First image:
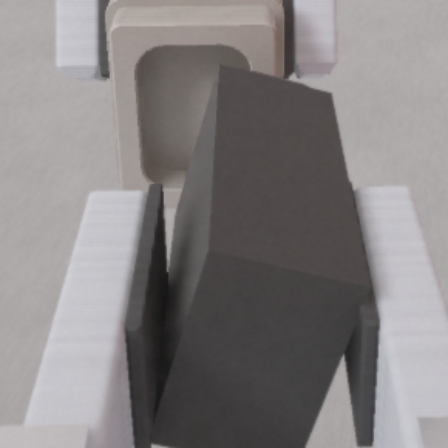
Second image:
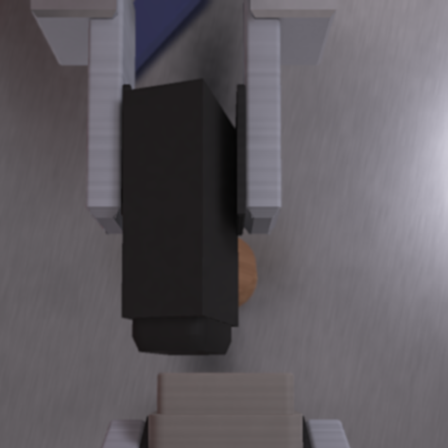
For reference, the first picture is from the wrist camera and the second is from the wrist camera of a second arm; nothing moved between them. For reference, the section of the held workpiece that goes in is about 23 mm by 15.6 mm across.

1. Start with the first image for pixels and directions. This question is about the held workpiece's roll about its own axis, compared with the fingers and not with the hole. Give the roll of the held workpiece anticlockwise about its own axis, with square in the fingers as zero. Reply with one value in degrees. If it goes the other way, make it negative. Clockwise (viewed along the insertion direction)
-16.5
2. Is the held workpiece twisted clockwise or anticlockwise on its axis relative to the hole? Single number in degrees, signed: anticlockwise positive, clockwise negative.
-16.5
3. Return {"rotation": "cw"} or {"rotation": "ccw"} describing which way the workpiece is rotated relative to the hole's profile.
{"rotation": "cw"}
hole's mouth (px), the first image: (195, 120)
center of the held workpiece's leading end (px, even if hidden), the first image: (250, 134)
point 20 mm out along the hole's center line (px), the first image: (189, 186)
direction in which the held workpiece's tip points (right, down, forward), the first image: [-0.03, -0.41, 0.91]
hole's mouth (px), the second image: (225, 373)
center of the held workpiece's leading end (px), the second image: (184, 353)
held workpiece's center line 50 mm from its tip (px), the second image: (185, 119)
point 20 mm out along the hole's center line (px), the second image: (225, 278)
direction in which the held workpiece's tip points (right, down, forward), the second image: [0.00, 1.00, -0.07]
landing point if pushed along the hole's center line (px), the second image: (184, 373)
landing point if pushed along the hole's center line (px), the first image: (250, 121)
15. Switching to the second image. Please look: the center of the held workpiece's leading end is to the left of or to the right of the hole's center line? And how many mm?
left, 8.5 mm
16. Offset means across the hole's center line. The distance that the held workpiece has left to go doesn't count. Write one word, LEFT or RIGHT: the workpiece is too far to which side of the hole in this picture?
LEFT
